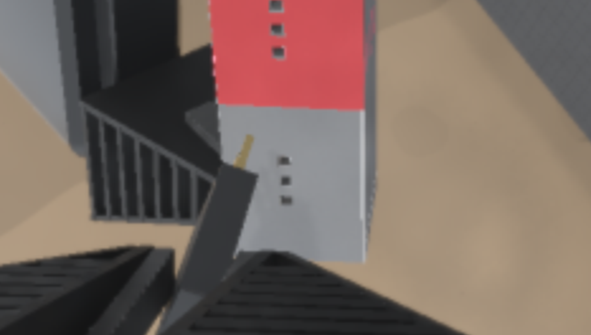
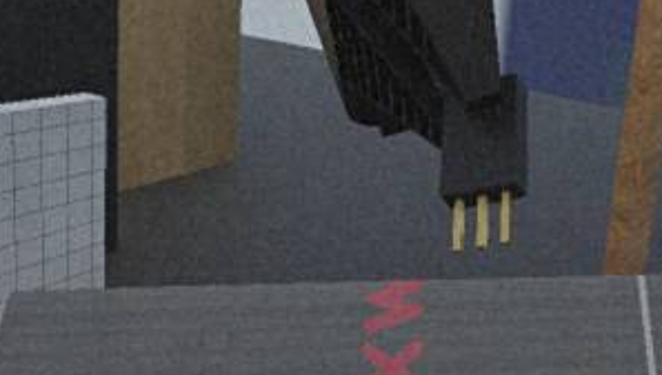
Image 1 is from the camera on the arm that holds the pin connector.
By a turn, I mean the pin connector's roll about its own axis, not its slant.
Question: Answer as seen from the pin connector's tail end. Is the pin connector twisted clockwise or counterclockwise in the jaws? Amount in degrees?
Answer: 23° clockwise
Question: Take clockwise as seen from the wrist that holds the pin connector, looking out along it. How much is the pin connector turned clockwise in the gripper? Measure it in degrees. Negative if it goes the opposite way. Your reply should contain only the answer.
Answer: 23
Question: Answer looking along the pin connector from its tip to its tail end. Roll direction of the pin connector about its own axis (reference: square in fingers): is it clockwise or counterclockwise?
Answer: Counterclockwise
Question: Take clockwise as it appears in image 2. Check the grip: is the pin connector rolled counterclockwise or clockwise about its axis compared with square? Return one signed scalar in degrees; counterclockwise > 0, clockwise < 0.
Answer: 23
